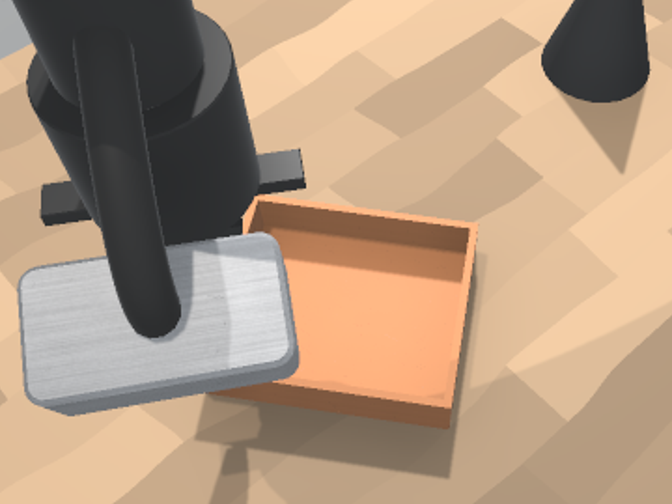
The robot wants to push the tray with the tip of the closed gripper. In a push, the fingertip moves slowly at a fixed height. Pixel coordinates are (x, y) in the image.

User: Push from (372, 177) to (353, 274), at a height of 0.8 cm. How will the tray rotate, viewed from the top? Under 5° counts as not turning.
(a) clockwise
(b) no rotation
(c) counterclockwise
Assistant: b
